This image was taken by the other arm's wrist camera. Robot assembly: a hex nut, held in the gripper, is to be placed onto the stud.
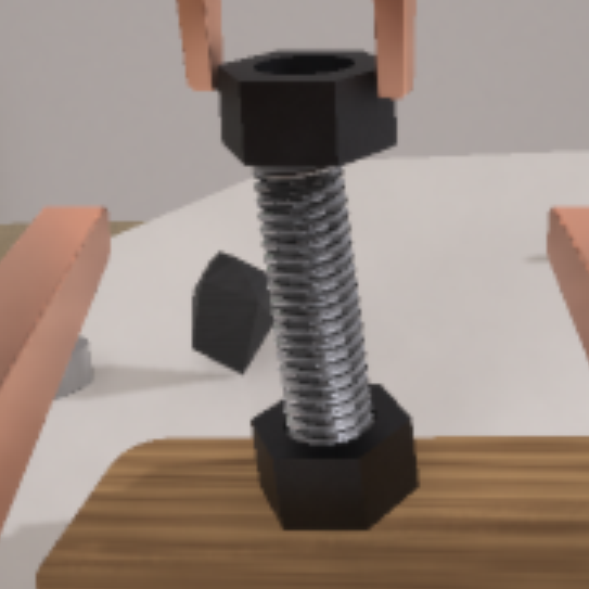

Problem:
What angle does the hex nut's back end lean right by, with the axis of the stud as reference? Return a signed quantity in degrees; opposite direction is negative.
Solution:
4
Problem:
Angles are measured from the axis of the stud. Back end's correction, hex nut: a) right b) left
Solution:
b
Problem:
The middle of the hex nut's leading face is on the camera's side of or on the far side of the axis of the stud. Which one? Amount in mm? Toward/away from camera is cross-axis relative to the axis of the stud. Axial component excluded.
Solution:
Can't tell exactly from this view: probably between 11.0 mm to the camera's side and 1.0 mm to the far side. A closer look or another angle would help.
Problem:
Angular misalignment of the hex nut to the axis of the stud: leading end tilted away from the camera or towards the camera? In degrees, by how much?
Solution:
away, 2°
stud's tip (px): (296, 160)
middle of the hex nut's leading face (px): (308, 145)
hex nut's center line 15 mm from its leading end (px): (304, 74)
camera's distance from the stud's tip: 21.5 cm
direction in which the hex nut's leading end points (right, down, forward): [0.04, 0.97, 0.23]
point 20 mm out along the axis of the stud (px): (284, 67)
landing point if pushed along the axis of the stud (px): (310, 163)
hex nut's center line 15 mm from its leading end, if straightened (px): (299, 74)
